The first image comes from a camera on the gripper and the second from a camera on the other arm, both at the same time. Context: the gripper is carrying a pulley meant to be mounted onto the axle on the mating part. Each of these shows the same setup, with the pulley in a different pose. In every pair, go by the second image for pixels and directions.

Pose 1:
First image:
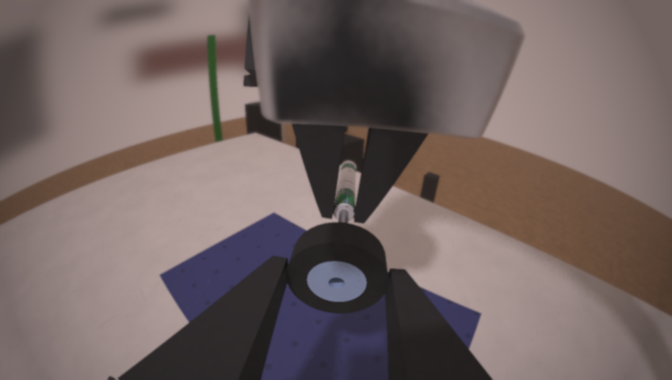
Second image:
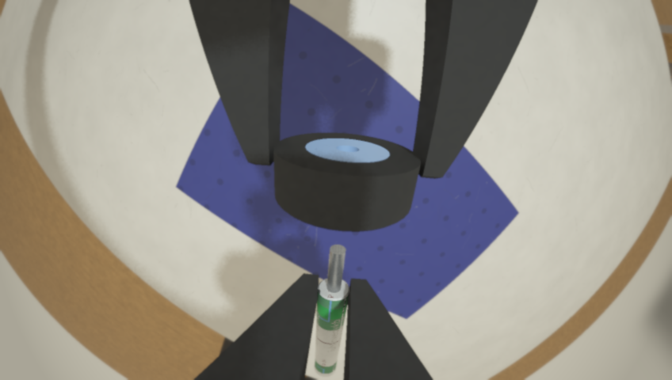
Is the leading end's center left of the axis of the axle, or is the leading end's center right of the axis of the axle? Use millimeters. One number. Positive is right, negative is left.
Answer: 0.0
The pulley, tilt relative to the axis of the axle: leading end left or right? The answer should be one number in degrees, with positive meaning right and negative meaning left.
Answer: 0
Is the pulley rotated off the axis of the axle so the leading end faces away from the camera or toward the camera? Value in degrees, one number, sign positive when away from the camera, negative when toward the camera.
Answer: 0
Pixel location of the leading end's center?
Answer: [343, 194]
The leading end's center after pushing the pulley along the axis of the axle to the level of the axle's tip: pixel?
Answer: [337, 249]
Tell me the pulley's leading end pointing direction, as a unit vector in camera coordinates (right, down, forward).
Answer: [-0.08, 0.90, 0.42]

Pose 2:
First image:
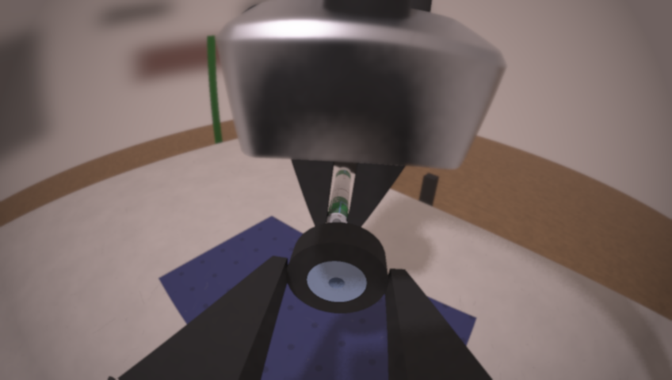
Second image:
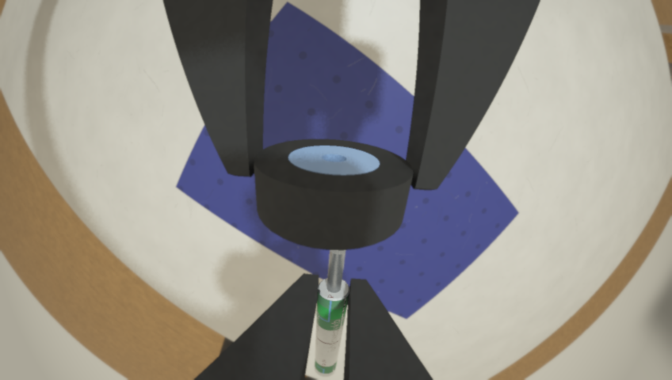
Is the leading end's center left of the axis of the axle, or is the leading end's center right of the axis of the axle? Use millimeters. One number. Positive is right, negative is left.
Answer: -3.5
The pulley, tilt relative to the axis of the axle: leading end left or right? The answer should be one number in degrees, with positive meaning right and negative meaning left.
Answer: 0
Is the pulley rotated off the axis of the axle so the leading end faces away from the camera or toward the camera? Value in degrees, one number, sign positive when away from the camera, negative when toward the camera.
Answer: 0
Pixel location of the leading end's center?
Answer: [330, 206]
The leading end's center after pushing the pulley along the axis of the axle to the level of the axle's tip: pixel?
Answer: [326, 259]
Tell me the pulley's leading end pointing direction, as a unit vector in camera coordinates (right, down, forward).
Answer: [-0.08, 0.90, 0.42]

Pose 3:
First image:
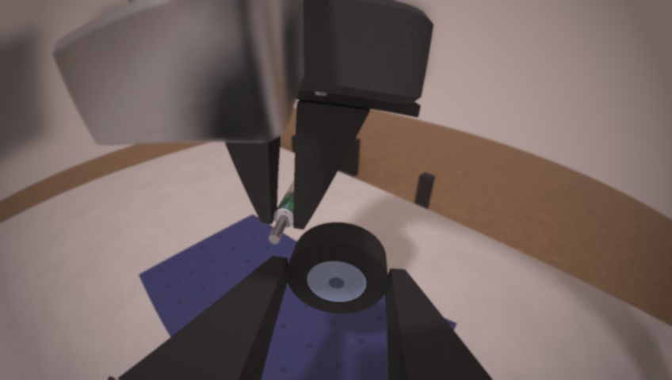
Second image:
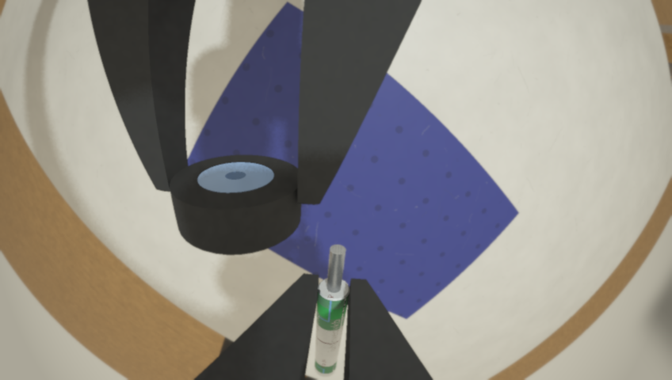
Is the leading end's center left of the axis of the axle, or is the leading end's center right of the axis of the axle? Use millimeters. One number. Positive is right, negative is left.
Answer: -34.0
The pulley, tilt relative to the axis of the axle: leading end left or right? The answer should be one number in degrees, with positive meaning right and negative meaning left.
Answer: -1
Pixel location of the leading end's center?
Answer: [238, 216]
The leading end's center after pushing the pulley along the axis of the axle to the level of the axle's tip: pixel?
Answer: [242, 243]
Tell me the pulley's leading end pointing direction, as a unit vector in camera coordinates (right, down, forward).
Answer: [-0.10, 0.90, 0.42]

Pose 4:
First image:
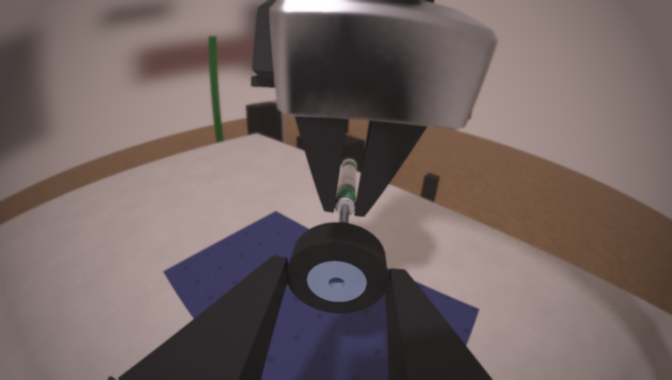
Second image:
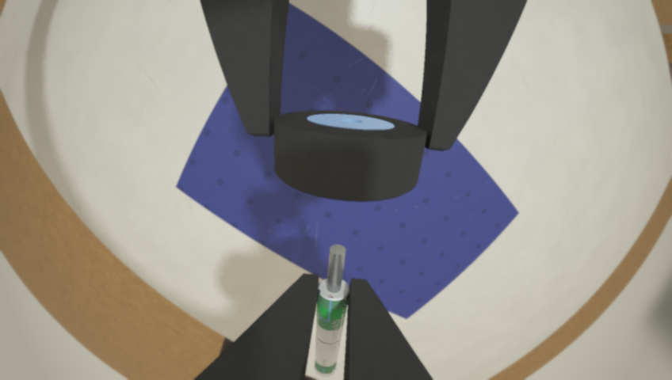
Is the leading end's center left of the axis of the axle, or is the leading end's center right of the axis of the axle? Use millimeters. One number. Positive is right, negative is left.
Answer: +0.2
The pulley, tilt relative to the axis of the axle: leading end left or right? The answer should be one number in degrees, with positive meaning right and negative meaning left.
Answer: 0
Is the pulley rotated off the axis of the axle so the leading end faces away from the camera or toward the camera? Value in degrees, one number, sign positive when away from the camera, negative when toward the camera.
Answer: 0
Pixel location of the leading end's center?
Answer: [346, 169]
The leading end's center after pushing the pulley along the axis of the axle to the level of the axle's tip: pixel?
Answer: [338, 250]
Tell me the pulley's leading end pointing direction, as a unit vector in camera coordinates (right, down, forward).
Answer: [-0.07, 0.91, 0.42]

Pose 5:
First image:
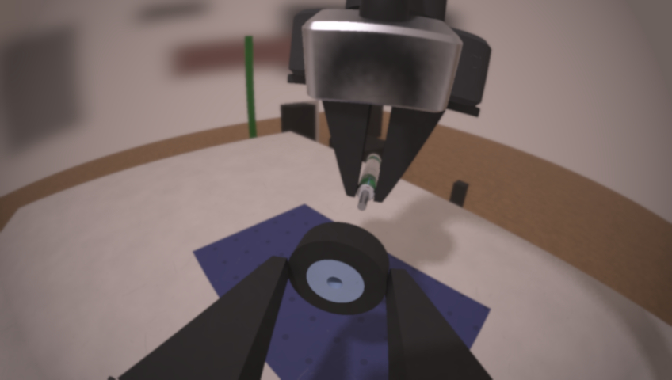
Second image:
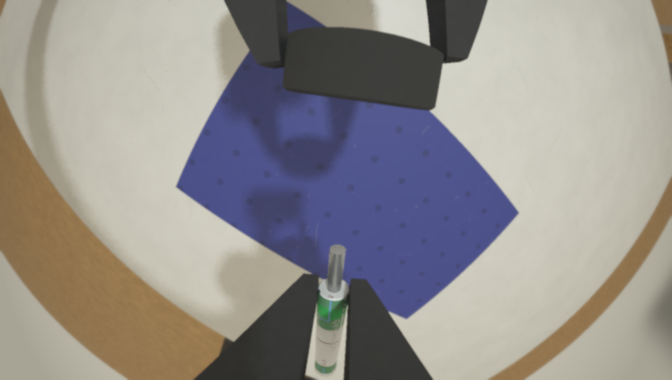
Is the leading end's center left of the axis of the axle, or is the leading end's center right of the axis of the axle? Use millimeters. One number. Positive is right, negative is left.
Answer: +1.7
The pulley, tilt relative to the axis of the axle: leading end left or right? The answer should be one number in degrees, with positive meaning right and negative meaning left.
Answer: -2
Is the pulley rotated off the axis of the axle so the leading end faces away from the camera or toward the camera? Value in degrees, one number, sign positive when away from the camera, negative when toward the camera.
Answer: 0
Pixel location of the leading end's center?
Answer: [358, 95]
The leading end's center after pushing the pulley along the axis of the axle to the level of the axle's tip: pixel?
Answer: [342, 247]
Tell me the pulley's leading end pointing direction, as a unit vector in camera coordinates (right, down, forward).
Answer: [-0.11, 0.90, 0.42]
